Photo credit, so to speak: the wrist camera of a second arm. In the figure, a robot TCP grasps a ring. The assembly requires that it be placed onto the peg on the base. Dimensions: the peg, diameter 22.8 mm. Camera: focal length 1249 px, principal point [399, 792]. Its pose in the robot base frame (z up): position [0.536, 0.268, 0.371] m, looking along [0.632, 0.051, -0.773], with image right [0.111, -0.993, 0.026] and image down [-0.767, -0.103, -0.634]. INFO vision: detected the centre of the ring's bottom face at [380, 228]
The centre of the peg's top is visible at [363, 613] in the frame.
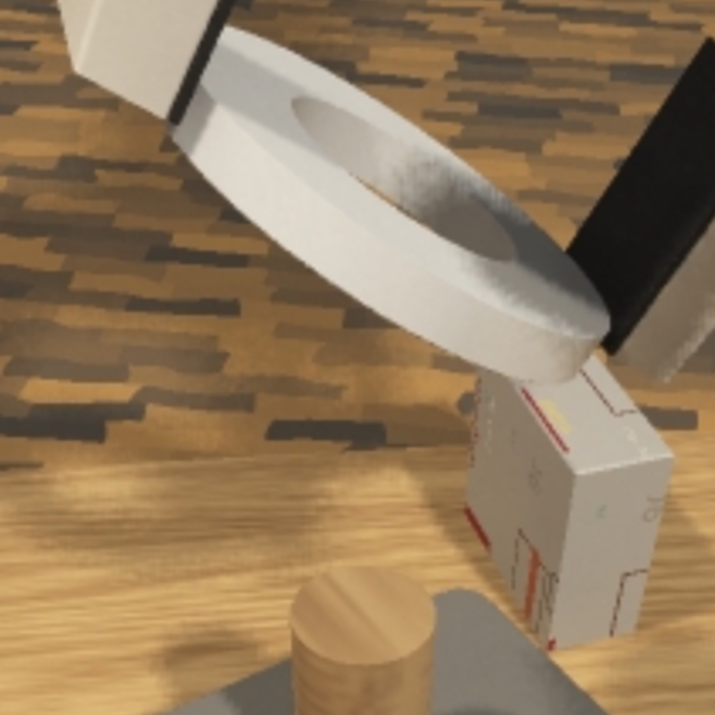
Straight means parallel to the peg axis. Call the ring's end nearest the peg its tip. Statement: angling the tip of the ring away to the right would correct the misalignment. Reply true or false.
true
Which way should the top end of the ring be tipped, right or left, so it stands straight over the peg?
It should be tipped left.
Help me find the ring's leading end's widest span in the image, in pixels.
512 px
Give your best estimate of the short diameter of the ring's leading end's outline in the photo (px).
128 px
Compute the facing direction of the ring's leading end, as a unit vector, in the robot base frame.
[-0.21, 0.48, -0.85]
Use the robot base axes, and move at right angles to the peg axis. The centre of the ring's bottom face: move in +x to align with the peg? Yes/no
no
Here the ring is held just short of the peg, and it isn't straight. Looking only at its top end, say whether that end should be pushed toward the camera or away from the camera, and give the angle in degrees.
Toward the camera, 10°
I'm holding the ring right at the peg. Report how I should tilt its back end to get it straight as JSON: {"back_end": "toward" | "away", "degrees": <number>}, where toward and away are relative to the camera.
{"back_end": "toward", "degrees": 10}
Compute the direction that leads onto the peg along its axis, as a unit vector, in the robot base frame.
[0.00, 0.00, -1.00]
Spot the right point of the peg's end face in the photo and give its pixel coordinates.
[436, 614]
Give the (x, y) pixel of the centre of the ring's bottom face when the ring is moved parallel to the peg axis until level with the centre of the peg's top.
[375, 588]
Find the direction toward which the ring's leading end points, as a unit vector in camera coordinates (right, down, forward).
[-0.52, 0.65, 0.55]
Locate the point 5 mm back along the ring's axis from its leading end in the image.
[401, 191]
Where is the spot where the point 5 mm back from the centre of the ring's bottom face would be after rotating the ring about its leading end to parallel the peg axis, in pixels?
[380, 187]
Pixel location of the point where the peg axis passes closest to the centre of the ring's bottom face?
[364, 251]
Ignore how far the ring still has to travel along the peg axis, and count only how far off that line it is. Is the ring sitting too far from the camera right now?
Yes
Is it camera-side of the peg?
No.
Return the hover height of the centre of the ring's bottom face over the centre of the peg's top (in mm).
58 mm
